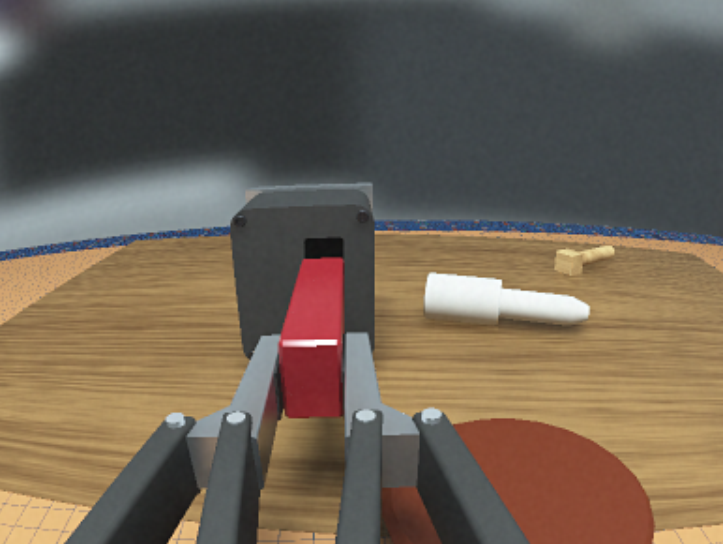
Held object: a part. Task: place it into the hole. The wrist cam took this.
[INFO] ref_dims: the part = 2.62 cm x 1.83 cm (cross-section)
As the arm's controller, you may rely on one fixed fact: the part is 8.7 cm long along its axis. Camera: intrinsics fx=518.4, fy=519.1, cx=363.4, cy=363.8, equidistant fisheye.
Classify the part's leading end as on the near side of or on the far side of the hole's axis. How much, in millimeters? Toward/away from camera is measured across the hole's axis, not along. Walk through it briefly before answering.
Tip at [323, 285], hole at [324, 264]
Gap along the axis ≈ 19.4 mm
Pushed straight in, it lands at [325, 272]
Its miss has a component of 7.7 px to the far side
Scale that way ≈ 1.99 px/mm
Offset = 7.7 / 1.99 = 3.9 mm
Final answer: Far side, 3.9 mm
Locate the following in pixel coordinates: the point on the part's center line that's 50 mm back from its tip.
[318, 331]
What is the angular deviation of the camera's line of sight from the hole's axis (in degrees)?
17°
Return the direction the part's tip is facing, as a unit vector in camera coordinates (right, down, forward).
[-0.03, -0.46, 0.89]
